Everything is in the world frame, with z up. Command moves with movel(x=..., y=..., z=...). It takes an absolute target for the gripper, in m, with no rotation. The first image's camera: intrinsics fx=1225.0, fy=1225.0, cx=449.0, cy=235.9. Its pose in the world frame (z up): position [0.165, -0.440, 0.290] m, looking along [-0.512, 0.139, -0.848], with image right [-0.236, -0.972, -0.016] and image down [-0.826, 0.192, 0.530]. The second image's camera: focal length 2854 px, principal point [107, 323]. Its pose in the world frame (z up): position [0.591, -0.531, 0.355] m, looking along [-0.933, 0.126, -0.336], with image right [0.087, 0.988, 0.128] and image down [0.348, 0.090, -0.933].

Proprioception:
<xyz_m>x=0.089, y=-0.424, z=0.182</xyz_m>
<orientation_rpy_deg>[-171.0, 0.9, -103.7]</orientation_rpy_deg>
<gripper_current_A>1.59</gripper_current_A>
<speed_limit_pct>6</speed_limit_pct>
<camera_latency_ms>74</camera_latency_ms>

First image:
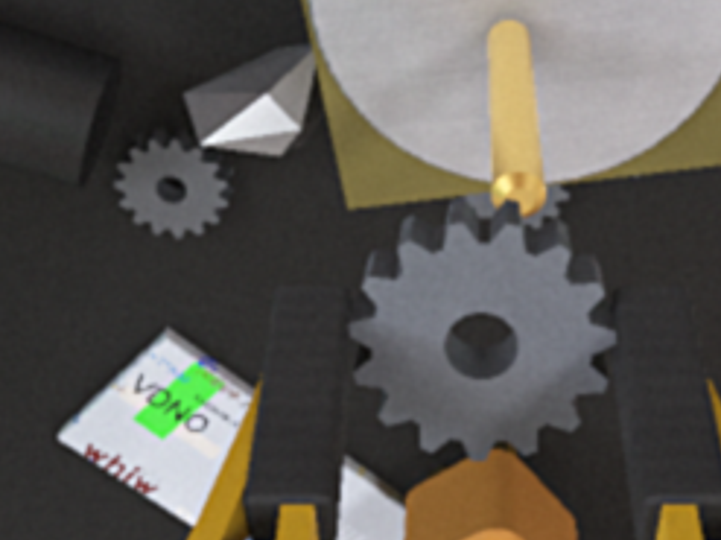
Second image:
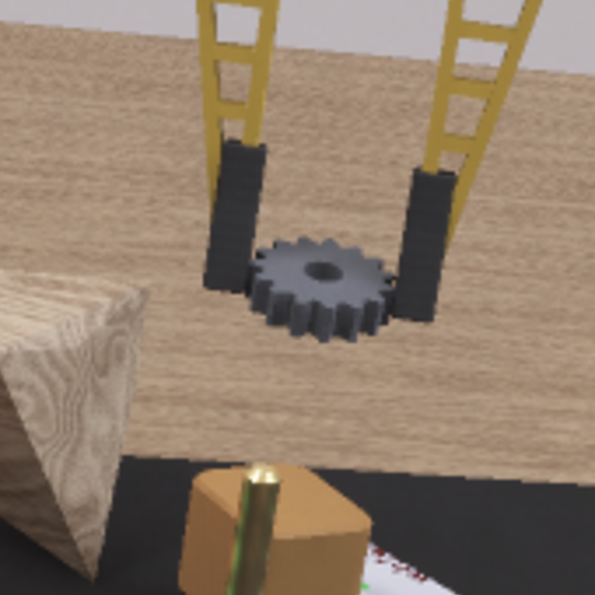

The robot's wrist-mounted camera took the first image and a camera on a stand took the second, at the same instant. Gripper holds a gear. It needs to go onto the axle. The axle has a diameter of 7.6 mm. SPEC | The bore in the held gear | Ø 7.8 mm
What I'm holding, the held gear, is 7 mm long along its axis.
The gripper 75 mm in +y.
movel(x=0.089, y=-0.349, z=0.182)
